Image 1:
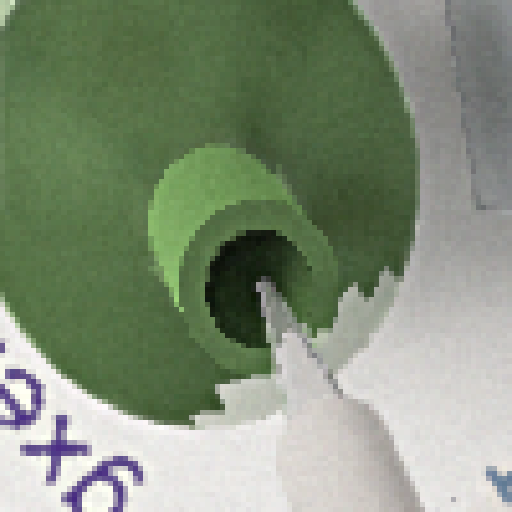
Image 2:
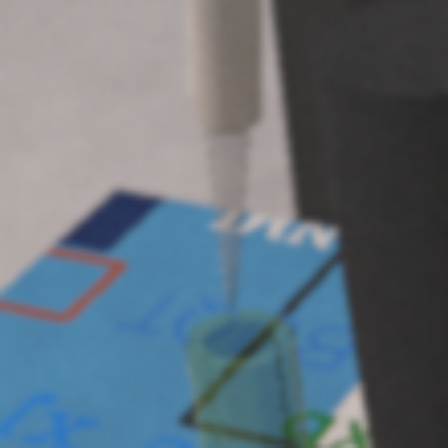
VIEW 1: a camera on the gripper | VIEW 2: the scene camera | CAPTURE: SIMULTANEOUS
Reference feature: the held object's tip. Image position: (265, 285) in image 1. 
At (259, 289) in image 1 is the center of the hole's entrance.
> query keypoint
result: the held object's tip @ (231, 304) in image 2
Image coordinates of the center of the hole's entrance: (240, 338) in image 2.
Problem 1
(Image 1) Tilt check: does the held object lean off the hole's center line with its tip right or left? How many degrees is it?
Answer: 1° left
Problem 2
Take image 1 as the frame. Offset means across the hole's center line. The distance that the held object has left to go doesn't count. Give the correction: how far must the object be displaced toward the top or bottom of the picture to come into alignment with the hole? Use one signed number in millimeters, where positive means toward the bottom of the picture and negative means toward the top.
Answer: +1 mm
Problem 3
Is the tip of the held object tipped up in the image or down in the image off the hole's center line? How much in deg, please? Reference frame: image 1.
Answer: 11° up
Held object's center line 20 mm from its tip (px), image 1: (314, 406)
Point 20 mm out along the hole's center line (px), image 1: (299, 352)
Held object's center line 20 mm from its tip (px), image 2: (228, 163)
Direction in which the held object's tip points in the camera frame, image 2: [-0.07, 0.72, 0.69]
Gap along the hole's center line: 4 mm
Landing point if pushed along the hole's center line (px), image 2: (235, 334)
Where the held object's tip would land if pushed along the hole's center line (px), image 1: (258, 274)
